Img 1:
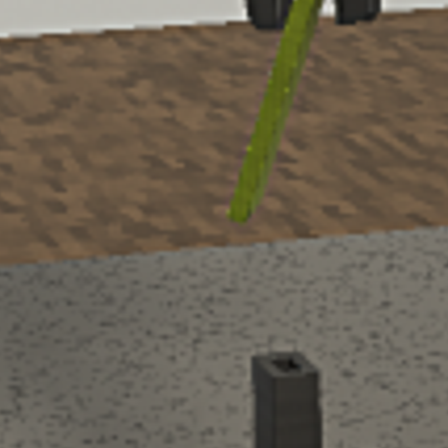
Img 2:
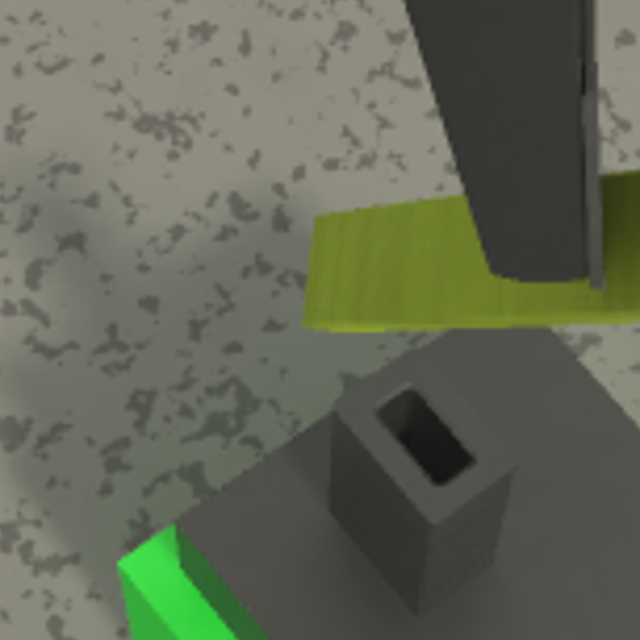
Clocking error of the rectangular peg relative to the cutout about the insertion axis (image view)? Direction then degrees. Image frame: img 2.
CW 39 deg

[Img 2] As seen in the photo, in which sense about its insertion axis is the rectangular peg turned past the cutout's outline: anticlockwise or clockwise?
clockwise

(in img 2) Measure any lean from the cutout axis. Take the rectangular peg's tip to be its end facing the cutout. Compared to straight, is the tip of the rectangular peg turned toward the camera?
No

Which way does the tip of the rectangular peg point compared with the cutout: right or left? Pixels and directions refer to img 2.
Left

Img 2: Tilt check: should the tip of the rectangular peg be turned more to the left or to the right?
right

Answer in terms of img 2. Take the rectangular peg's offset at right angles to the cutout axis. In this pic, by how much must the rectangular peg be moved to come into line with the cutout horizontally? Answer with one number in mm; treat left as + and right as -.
-7.7 mm

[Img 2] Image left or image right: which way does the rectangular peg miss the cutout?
Image left

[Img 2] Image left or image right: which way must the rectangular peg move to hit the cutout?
Image right
